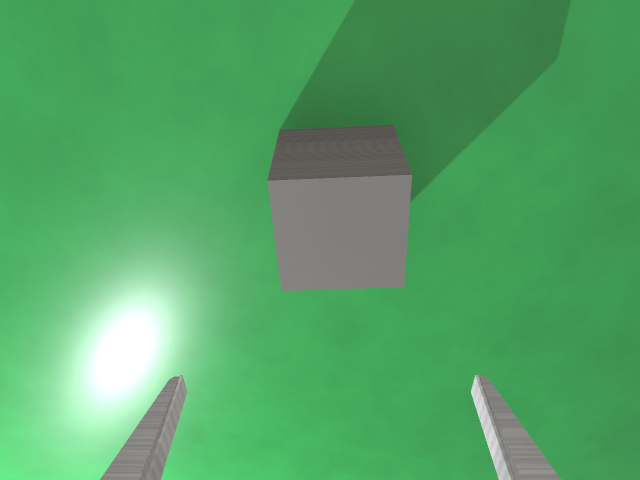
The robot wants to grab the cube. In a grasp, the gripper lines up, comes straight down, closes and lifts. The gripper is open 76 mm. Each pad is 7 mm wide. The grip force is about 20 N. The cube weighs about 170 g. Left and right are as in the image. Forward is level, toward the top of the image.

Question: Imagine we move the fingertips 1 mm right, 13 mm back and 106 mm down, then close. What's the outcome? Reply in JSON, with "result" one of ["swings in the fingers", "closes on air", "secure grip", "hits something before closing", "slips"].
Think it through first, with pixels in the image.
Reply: Open fingertips: (249, 218) and (409, 217)
Their height above the table: 36 mm
Way in: clear.
The fingers overlap it by 21 mm from their tips.
Width at the pads: 57 mm
Once gripped, the pads press on it head-on.
Weight: about 170 g
Center of mass: (339, 205), 3 mm horizontally from the middle of where it's gripped
The pads can hold that.
Answer: {"result": "secure grip"}
